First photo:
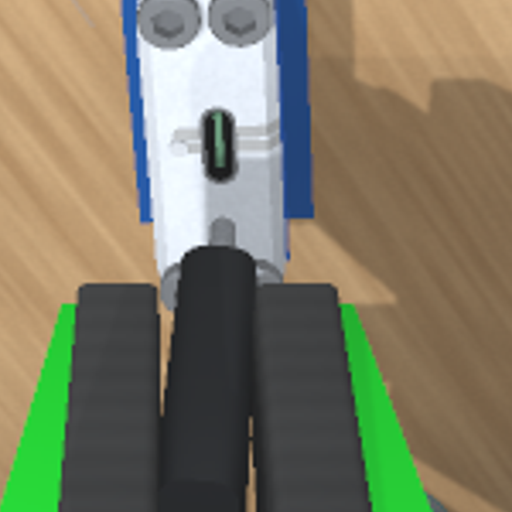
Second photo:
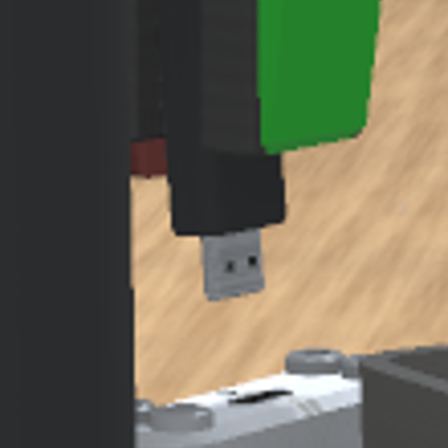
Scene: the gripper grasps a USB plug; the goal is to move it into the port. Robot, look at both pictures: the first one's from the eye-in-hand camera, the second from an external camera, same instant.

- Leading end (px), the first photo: (222, 249)
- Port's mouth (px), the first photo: (219, 146)
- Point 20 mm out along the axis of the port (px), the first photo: (217, 274)
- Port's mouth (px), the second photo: (260, 397)
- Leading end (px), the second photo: (235, 295)
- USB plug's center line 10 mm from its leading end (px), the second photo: (227, 200)
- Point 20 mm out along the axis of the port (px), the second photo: (253, 208)
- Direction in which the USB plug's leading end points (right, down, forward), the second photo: [0.08, 0.99, 0.06]
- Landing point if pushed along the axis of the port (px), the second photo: (239, 403)
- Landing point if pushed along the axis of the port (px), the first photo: (223, 178)
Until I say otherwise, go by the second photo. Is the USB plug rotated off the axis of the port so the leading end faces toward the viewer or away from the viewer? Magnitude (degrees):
Toward, 2°
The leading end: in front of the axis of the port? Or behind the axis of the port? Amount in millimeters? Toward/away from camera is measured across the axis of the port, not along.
In front, 3.5 mm
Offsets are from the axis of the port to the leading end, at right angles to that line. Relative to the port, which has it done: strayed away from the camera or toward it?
toward
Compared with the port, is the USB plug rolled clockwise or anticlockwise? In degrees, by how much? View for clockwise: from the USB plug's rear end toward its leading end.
Clockwise, 4°
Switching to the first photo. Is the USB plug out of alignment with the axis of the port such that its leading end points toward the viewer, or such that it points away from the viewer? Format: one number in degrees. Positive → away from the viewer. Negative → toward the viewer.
0
